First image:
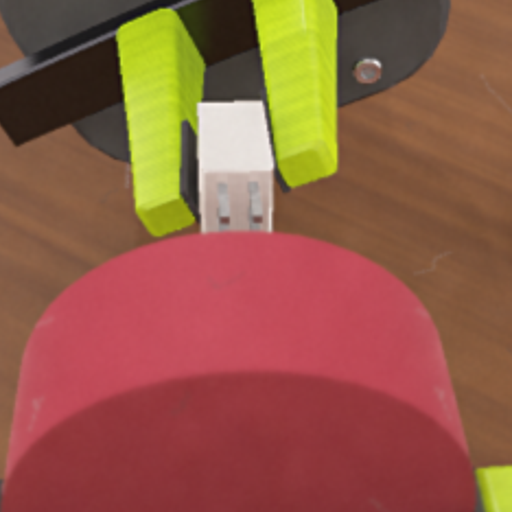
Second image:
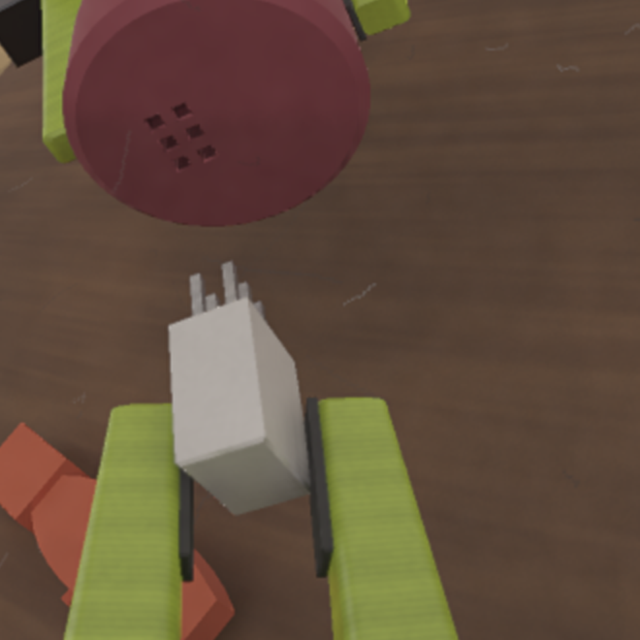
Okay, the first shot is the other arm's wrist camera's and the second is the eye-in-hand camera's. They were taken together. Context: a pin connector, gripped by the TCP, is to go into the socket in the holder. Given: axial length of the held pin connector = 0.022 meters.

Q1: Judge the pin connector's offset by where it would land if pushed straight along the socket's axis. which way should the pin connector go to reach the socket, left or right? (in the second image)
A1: left

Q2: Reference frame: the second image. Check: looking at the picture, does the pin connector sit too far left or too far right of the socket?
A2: Too far right

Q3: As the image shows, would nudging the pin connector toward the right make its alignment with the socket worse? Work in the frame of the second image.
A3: Yes

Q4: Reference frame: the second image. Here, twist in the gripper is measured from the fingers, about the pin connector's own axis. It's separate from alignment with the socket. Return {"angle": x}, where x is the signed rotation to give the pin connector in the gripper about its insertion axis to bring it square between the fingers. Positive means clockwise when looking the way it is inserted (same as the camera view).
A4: {"angle": 24.7}

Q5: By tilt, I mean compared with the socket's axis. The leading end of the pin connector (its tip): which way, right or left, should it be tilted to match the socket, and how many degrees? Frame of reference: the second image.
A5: Right, 1.6°

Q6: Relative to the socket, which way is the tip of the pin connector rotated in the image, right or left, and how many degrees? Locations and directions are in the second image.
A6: Left, 1.6 degrees

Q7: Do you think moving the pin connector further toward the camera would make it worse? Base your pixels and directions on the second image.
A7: No
